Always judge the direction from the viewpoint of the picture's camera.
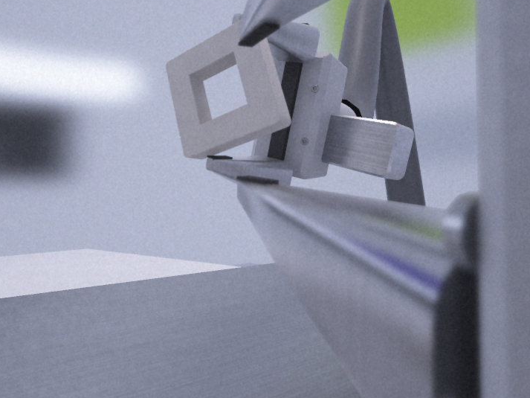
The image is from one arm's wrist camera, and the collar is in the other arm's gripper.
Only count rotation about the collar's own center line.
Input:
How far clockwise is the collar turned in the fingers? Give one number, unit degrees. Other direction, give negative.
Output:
-30
